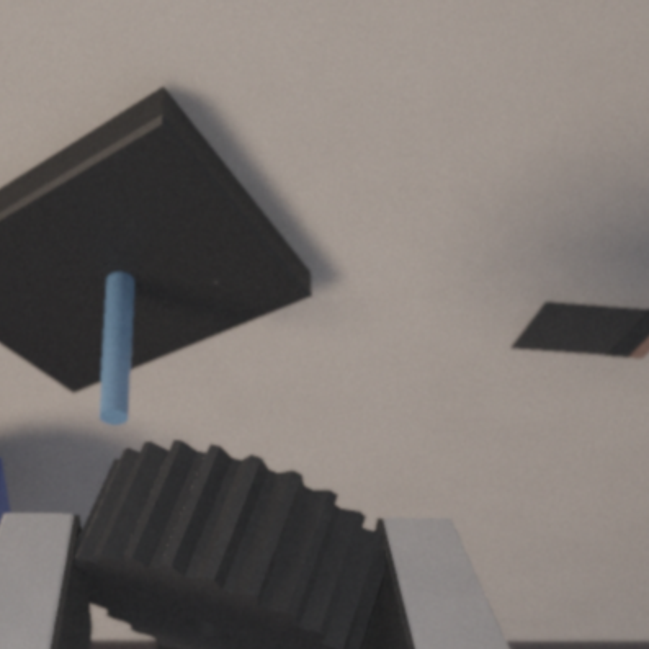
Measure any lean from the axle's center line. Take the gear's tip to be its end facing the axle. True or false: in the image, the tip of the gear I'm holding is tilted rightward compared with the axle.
True
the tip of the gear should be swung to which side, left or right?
left
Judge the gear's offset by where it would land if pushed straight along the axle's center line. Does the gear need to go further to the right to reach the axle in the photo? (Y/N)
N
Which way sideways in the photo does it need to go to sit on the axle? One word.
left
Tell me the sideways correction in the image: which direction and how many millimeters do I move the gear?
Left, 22.2 mm
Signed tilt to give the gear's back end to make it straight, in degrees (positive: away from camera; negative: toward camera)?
-1.6°
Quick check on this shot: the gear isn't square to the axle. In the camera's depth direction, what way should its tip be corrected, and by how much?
Away from the camera, 1.6°
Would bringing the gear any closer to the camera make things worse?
Yes
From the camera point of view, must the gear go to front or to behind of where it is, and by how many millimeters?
To behind, 40.0 mm
